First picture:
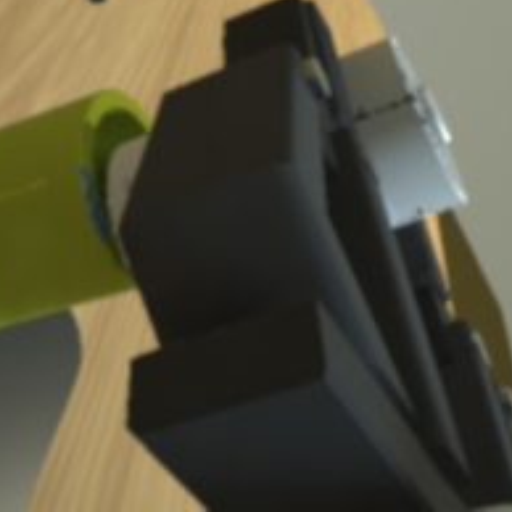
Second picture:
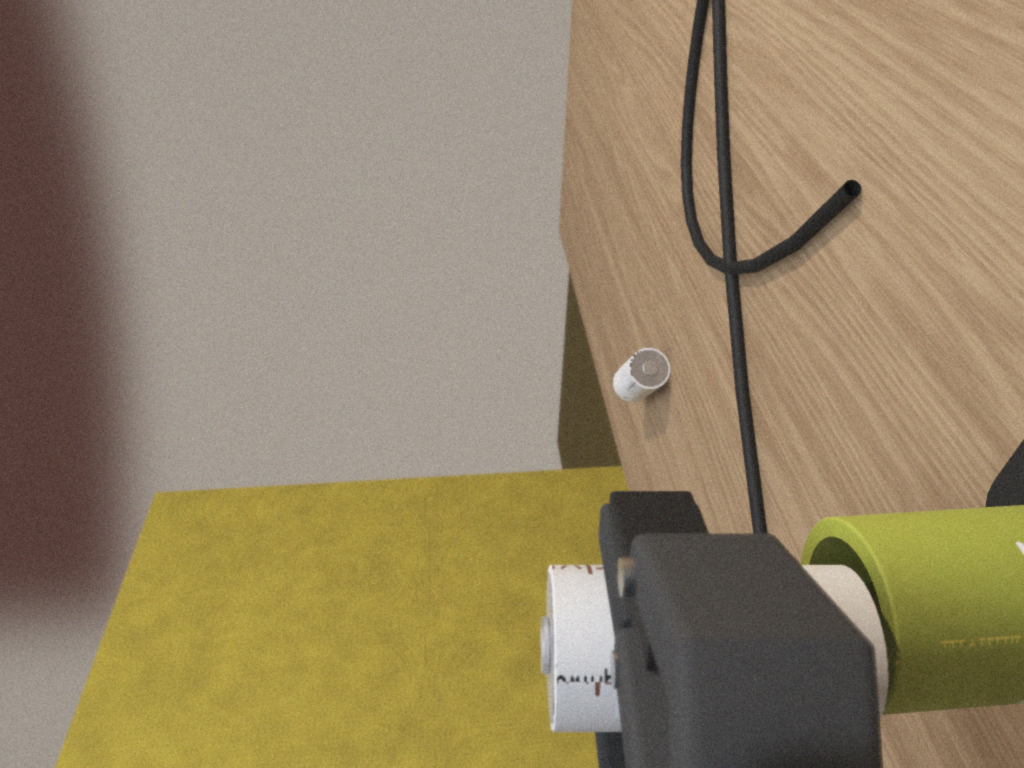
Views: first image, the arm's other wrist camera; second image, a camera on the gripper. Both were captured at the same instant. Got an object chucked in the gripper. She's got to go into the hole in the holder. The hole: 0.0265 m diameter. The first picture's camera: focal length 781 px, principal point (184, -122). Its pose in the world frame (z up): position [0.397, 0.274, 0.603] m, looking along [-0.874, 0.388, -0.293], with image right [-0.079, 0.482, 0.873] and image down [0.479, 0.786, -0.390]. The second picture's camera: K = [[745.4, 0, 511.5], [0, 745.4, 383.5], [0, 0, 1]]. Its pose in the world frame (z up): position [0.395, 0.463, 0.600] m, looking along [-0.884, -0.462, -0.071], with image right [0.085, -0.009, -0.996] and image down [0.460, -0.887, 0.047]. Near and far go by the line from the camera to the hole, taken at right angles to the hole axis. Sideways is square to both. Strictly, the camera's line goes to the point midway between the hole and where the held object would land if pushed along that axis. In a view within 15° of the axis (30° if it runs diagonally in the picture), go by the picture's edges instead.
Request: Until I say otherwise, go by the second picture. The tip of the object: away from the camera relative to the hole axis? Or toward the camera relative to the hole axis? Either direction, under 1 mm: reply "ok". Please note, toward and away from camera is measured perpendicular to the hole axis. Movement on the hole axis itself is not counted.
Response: toward
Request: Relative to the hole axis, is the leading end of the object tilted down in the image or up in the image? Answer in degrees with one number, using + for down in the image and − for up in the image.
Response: +4
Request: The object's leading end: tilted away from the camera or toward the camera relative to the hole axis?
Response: toward
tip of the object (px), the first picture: (146, 221)
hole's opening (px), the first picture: (134, 181)
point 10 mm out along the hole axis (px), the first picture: (183, 165)
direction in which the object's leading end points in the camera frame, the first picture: [-0.88, 0.42, 0.21]
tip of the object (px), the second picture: (850, 645)
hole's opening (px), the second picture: (842, 612)
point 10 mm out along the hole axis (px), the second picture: (787, 616)
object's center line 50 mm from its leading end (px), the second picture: (549, 645)
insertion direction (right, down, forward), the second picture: [1.00, -0.05, 0.07]
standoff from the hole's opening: 0.3 cm
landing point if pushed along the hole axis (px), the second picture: (867, 644)
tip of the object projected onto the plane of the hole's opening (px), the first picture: (131, 226)
